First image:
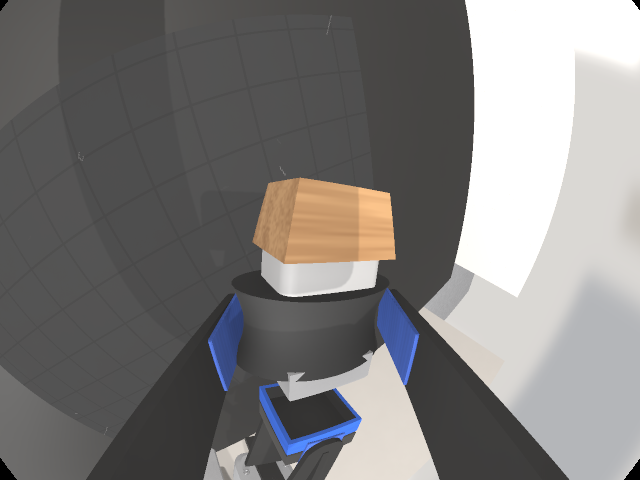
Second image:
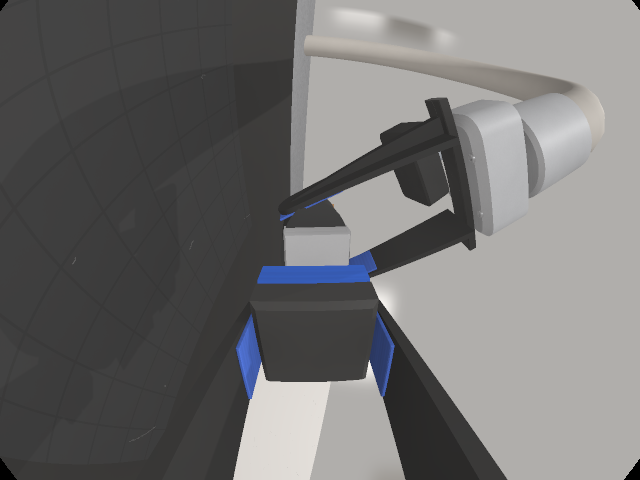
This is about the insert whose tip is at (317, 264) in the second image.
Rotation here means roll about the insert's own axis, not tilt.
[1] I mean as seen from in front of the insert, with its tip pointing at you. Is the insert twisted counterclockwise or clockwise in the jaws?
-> clockwise
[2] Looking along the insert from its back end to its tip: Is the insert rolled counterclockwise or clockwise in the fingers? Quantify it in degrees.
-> 27° counterclockwise
